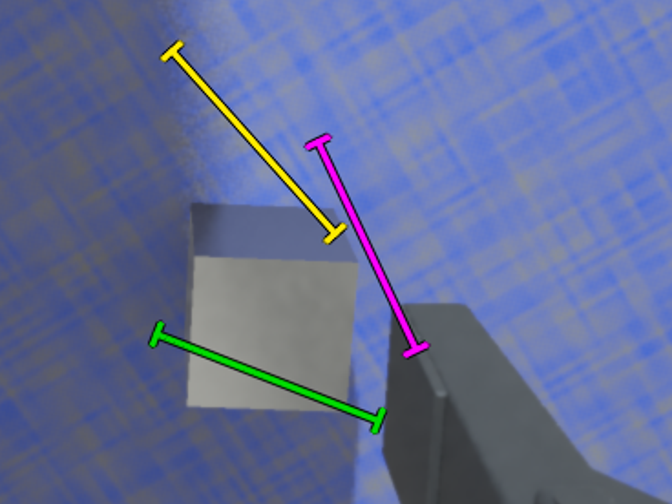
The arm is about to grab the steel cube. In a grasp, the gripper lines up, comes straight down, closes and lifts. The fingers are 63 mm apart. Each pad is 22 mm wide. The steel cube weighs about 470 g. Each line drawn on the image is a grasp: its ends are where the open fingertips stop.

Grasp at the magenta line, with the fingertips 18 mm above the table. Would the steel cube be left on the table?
Yes.
